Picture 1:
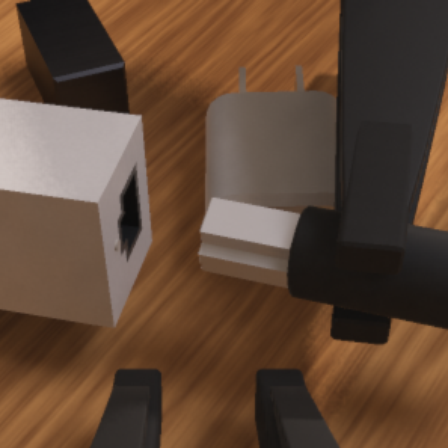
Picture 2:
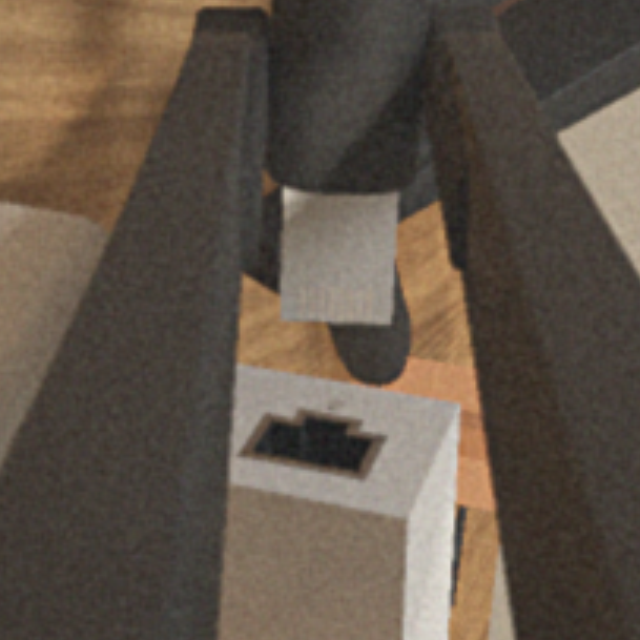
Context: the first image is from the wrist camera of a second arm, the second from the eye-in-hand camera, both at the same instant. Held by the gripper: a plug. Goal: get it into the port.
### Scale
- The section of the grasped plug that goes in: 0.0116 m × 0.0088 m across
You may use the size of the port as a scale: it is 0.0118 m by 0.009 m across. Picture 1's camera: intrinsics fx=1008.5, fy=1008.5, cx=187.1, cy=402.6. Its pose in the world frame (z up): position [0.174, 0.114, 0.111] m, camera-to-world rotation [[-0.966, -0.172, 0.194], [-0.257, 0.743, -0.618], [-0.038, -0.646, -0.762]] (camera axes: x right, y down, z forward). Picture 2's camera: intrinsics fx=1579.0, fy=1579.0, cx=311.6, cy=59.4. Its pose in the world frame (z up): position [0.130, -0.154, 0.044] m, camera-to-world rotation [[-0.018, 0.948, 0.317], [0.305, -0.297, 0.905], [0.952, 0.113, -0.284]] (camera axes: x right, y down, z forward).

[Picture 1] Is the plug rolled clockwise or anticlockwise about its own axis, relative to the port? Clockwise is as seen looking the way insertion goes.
Anticlockwise

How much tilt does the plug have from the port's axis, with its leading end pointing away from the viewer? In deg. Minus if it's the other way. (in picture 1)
3

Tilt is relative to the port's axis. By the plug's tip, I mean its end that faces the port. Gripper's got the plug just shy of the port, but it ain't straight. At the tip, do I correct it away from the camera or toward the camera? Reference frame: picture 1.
Toward

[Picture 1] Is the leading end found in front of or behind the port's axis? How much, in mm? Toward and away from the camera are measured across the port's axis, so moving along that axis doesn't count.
3.3 mm in front

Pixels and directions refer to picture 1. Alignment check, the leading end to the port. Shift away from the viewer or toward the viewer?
Away

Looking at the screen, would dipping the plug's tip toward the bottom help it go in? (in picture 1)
Yes
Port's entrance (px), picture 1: (131, 213)
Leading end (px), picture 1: (209, 234)
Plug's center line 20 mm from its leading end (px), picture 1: (328, 257)
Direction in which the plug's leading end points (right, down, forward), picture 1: [-0.94, -0.23, 0.24]
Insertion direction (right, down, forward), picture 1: [-0.97, -0.17, 0.19]
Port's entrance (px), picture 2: (313, 446)
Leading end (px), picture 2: (334, 310)
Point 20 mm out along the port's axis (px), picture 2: (316, 277)
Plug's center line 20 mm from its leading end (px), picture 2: (343, 130)
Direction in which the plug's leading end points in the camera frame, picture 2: [-0.04, 0.97, 0.25]
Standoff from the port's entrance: 14.6 mm
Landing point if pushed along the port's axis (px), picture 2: (331, 430)
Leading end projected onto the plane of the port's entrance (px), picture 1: (124, 221)
